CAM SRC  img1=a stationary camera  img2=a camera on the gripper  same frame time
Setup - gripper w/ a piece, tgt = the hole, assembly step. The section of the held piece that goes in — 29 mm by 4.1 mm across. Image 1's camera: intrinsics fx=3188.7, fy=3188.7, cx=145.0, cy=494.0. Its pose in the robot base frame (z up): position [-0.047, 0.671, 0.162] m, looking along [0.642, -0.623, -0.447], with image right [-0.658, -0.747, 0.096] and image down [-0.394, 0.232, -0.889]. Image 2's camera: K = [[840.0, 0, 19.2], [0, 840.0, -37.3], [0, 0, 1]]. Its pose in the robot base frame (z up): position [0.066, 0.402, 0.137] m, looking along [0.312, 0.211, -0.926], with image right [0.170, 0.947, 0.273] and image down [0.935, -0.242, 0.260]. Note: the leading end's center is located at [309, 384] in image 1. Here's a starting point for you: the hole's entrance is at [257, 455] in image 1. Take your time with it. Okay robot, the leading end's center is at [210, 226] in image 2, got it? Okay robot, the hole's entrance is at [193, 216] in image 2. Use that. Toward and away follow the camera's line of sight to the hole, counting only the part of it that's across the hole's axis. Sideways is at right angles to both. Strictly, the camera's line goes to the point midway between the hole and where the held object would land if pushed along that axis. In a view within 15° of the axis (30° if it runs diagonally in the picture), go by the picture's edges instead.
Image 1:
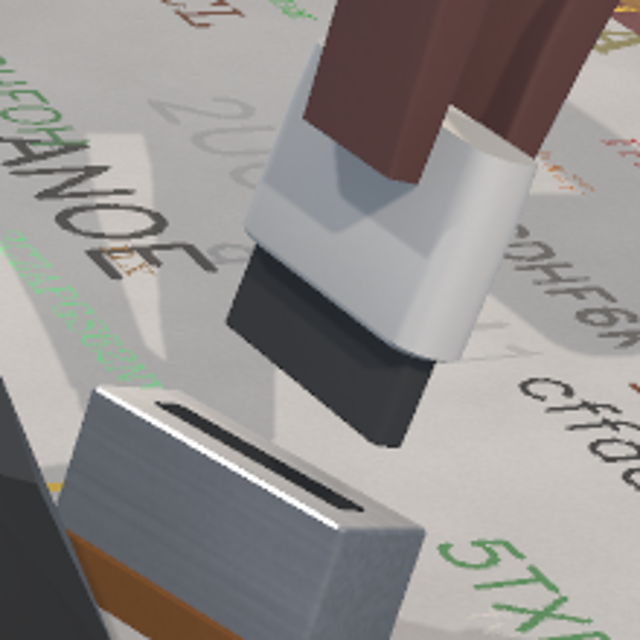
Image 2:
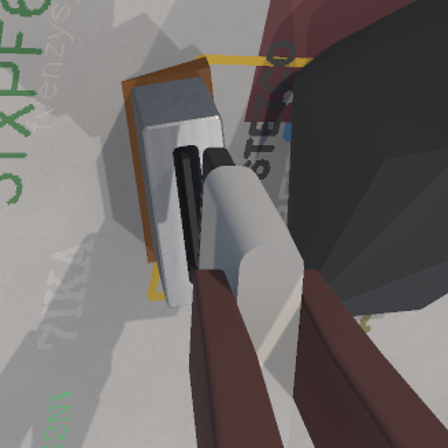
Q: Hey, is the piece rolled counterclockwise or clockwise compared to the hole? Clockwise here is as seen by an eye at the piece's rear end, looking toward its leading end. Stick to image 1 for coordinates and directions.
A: Clockwise
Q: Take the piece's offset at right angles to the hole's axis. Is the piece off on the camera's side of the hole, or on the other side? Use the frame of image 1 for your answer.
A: the camera's side
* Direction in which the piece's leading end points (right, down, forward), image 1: [-0.35, 0.88, 0.32]
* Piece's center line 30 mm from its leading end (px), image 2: [261, 348]
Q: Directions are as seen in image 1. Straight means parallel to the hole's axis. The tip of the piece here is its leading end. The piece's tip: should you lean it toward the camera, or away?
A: toward
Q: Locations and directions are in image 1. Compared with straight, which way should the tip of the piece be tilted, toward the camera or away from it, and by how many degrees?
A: Toward the camera, 4°
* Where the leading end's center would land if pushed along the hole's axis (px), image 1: [280, 473]
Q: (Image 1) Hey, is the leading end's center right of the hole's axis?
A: Yes
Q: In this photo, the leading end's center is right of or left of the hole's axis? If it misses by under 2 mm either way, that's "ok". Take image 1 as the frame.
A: Right
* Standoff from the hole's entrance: 10 mm
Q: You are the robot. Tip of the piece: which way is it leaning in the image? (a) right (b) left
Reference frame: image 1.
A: b
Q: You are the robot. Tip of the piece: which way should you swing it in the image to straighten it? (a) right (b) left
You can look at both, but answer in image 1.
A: a
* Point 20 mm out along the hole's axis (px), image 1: [316, 276]
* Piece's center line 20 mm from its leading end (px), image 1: [381, 206]
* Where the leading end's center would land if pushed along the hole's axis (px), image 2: [198, 192]
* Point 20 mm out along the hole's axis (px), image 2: [219, 293]
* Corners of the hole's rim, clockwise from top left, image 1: [149, 401], [178, 403], [370, 511], [341, 510]
